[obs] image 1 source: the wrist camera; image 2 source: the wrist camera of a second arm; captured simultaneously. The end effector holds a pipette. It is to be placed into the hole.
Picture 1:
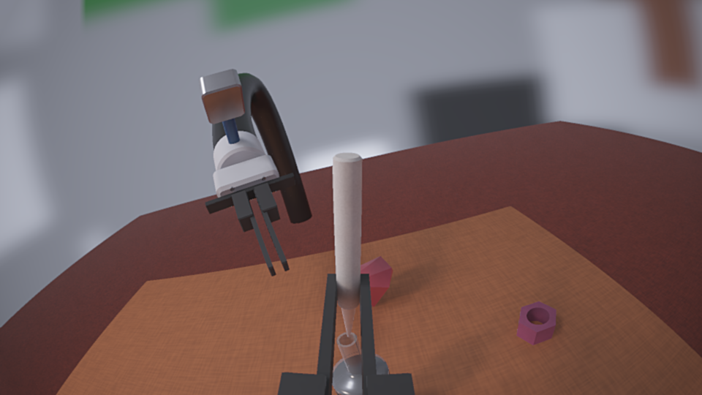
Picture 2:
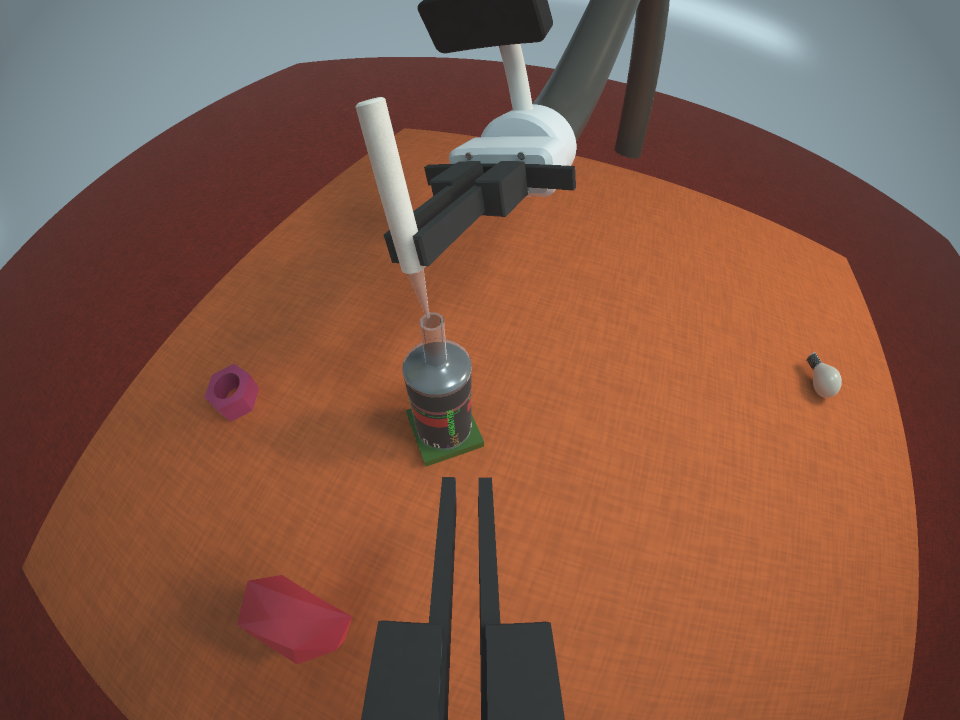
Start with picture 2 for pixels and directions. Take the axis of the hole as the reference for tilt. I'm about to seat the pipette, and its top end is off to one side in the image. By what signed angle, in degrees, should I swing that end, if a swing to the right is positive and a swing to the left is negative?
8°
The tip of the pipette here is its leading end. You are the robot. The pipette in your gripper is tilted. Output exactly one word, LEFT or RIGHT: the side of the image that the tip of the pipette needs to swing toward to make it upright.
LEFT
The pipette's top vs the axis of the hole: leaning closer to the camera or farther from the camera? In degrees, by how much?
Farther, 11°
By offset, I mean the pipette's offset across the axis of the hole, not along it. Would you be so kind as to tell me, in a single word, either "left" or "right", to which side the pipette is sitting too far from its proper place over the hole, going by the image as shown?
left
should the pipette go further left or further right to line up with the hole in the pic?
further right
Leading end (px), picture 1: (348, 336)
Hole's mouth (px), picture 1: (346, 339)
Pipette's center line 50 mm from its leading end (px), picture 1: (348, 269)
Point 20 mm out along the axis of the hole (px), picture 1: (338, 315)
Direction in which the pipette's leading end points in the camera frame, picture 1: [0.00, 0.92, 0.39]
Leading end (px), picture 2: (428, 317)
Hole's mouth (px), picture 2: (431, 321)
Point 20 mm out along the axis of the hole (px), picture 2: (428, 291)
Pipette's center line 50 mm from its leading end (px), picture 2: (402, 224)
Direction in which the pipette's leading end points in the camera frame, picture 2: [0.16, 0.71, 0.68]
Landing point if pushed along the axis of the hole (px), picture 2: (428, 320)
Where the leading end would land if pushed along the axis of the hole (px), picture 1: (349, 338)
